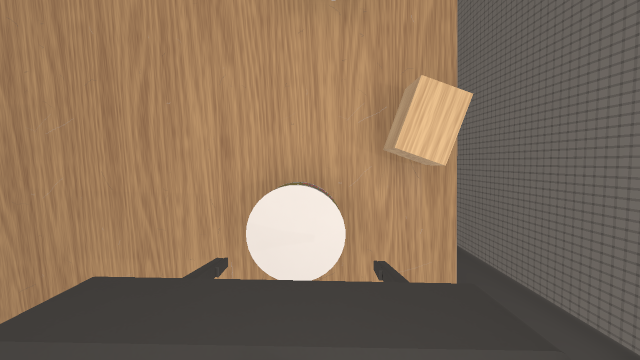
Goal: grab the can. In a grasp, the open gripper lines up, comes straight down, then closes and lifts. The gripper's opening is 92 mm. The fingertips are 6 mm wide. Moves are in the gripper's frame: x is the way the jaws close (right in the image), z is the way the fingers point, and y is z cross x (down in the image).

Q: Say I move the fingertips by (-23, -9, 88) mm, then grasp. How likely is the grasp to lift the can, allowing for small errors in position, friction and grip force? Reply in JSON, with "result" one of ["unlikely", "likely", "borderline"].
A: {"result": "unlikely"}

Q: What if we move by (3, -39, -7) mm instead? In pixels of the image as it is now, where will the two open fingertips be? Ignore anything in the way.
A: (229, 203) and (383, 206)

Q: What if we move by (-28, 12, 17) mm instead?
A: (196, 268) and (327, 271)

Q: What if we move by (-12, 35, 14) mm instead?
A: (218, 302) and (349, 304)

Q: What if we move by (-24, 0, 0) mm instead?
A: (190, 261) and (335, 264)
